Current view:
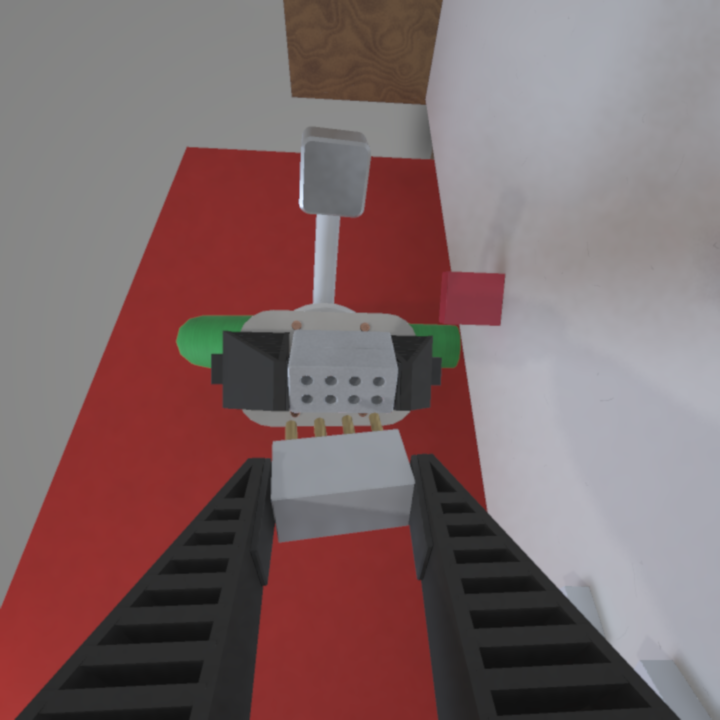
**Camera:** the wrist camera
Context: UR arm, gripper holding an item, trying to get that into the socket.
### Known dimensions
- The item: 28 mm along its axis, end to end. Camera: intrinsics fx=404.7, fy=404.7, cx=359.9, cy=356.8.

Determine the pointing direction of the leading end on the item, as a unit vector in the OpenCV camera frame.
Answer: [-0.15, -0.56, 0.81]
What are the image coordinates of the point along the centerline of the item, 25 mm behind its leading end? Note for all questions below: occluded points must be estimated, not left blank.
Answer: (343, 502)
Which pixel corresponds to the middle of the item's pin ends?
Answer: (333, 430)
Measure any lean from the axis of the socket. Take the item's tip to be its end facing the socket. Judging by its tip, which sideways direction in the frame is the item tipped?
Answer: Left
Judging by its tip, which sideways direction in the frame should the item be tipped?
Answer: Right
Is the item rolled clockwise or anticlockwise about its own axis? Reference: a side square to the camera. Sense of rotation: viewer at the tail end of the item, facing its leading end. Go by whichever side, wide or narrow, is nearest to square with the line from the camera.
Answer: clockwise
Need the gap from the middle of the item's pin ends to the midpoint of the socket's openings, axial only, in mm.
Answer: 19.7 mm
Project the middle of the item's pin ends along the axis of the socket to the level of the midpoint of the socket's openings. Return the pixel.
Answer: (333, 388)
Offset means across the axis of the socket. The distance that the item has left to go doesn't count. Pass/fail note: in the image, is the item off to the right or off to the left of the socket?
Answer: Off to the left
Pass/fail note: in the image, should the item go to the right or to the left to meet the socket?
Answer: To the right
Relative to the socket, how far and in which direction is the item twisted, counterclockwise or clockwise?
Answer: It's twisted 2.3° counterclockwise.
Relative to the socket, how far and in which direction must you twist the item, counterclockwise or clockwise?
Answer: Twist it 2.3° clockwise.
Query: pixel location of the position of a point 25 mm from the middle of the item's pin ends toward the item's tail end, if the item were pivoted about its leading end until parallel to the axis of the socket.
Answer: (332, 503)
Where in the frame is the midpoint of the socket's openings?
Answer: (342, 391)
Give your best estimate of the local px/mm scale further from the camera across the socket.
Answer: 2.3
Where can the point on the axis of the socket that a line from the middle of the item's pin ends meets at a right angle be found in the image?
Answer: (343, 433)
